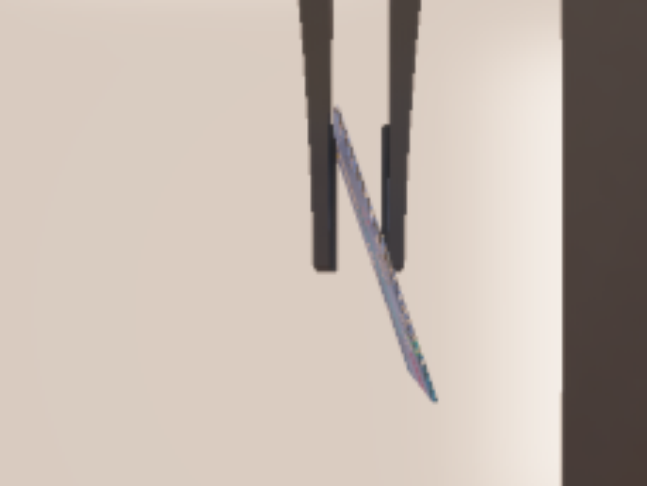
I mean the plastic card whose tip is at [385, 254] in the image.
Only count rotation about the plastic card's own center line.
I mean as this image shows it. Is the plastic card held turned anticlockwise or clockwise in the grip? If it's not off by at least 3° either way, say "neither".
anticlockwise
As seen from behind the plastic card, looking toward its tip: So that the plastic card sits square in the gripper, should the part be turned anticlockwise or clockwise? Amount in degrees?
anticlockwise, 19°
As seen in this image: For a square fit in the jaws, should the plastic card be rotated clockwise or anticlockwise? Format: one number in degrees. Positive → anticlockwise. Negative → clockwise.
-19
